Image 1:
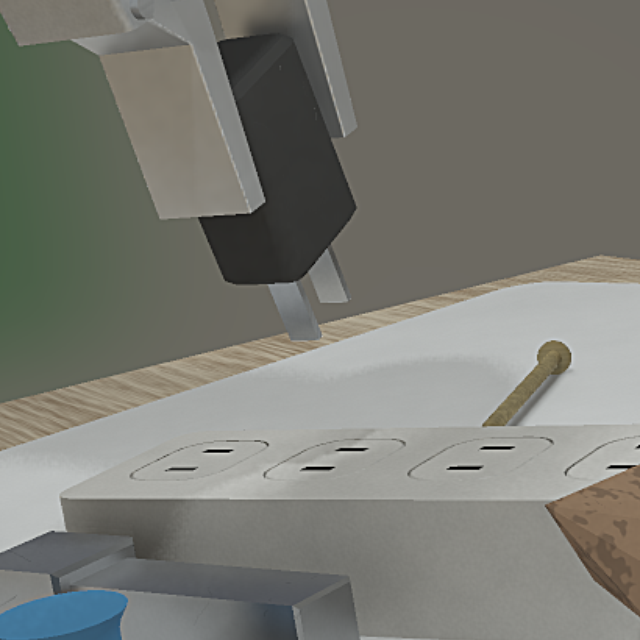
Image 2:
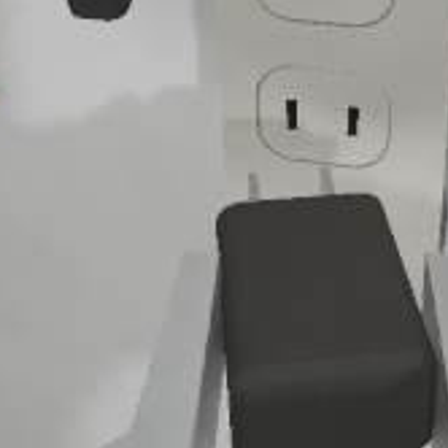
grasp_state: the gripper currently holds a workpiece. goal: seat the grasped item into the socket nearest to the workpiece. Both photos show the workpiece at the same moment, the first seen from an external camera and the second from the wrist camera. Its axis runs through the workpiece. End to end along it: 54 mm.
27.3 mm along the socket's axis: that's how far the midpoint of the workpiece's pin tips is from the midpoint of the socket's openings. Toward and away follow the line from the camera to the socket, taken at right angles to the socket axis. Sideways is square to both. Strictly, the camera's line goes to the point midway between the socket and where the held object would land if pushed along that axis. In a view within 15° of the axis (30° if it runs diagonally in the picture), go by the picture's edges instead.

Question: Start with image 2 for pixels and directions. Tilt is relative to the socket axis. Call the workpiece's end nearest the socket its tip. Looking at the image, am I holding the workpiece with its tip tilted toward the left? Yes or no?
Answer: Yes
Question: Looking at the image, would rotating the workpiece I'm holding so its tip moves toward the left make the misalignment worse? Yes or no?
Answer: Yes
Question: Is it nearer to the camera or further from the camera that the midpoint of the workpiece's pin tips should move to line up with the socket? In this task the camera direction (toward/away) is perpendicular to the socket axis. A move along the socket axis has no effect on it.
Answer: Further
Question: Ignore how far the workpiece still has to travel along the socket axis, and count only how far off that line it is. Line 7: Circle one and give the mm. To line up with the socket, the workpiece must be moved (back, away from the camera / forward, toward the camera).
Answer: Back, away from the camera, 2.1 mm
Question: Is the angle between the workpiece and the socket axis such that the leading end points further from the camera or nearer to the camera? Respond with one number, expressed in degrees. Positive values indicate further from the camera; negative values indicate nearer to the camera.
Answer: 8
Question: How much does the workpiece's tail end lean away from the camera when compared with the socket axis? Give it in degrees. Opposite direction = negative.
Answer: -8
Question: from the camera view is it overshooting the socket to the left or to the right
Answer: to the left
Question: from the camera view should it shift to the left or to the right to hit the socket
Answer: to the right
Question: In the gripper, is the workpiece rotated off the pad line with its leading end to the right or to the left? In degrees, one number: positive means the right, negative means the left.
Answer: -8
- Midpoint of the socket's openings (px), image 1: (334, 459)
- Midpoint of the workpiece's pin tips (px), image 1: (322, 320)
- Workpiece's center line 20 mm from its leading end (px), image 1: (286, 230)
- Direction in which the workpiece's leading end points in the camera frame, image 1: [0.31, 0.81, 0.50]
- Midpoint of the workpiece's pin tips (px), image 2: (288, 183)
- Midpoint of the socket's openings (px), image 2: (322, 118)
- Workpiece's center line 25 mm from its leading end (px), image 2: (306, 274)
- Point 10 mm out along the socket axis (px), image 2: (311, 143)
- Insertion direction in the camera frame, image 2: [0.22, -0.44, 0.87]
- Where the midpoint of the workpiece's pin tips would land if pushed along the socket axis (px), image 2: (321, 108)
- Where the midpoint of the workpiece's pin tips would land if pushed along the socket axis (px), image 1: (345, 458)
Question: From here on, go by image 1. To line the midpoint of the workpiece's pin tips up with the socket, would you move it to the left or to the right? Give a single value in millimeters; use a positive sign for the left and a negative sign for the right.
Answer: 2.0
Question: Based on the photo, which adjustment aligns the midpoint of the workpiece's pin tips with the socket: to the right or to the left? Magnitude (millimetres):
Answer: 2.0 mm left
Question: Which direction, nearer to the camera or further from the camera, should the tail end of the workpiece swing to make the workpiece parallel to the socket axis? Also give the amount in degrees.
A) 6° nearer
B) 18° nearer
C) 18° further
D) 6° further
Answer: C
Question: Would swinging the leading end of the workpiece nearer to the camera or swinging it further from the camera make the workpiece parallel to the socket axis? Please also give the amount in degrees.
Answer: 18° nearer
